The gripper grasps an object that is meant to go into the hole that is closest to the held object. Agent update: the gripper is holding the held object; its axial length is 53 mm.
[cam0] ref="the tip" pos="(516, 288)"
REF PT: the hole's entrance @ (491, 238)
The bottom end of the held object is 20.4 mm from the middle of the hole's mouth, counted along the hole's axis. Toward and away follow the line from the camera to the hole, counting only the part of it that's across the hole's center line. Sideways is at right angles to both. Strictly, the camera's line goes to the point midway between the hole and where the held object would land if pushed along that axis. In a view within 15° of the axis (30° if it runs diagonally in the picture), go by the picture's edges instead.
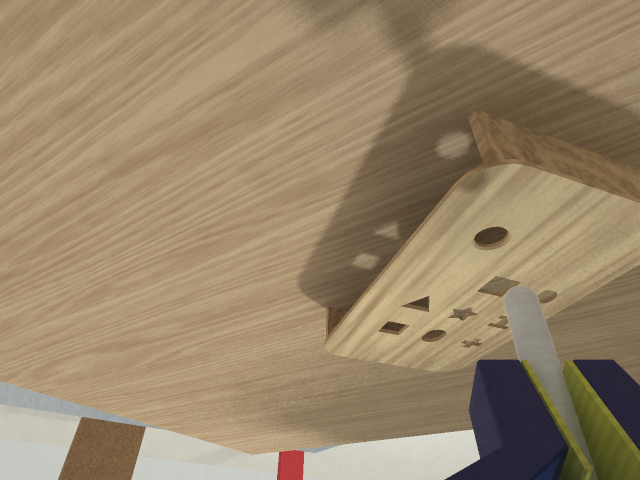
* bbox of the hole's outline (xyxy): [474, 228, 509, 248]
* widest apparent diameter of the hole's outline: 35 px
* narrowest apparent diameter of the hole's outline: 19 px
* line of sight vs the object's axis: 61°
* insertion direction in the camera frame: [0.02, -0.79, 0.62]
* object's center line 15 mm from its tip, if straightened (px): (534, 342)
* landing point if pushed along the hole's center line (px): (497, 228)

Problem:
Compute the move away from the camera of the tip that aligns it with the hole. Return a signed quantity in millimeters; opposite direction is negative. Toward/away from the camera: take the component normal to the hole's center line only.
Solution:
4.4

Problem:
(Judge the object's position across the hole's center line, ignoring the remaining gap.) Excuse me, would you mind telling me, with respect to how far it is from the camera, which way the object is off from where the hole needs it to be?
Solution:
Too near the camera

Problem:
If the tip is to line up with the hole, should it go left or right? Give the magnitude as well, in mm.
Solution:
left, 2.4 mm

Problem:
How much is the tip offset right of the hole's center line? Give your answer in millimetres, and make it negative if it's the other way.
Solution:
2.4
